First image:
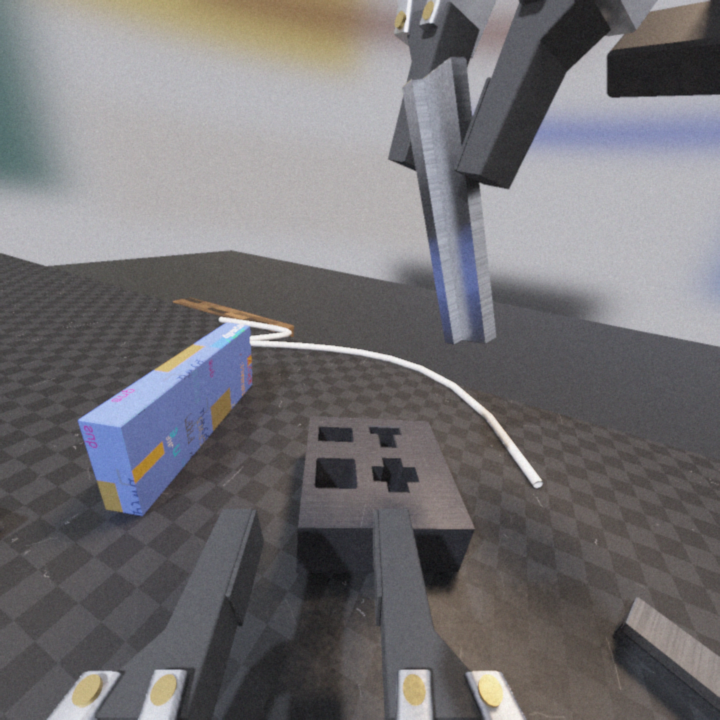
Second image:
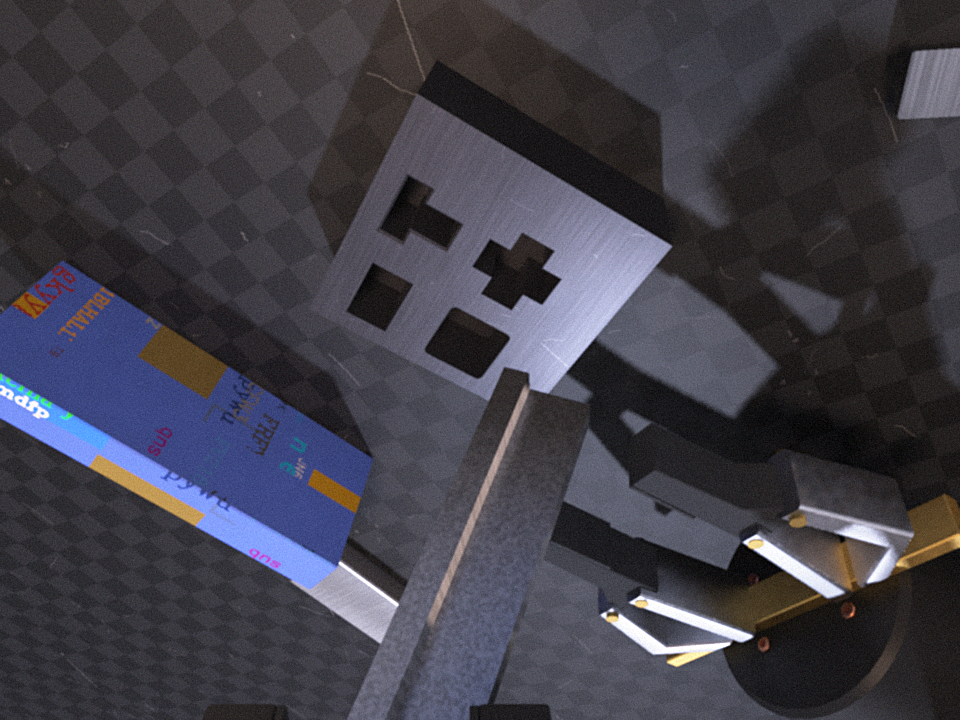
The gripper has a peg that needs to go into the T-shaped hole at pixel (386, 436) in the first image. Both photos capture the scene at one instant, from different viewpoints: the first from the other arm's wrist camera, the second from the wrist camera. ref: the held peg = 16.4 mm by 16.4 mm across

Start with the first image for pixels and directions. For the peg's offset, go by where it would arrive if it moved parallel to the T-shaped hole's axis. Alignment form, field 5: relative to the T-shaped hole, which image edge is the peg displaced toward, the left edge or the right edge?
Right edge

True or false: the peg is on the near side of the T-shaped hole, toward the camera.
True

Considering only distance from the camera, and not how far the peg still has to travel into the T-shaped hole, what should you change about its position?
Move it farther from the camera

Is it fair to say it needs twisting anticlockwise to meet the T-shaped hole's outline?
No

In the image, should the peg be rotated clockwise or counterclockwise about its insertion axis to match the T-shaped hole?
clockwise

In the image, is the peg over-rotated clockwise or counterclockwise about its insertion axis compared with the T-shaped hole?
counterclockwise

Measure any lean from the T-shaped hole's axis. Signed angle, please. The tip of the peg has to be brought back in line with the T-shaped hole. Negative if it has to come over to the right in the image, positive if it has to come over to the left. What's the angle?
21°

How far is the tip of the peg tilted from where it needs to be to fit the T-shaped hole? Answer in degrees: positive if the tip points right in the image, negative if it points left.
+21°
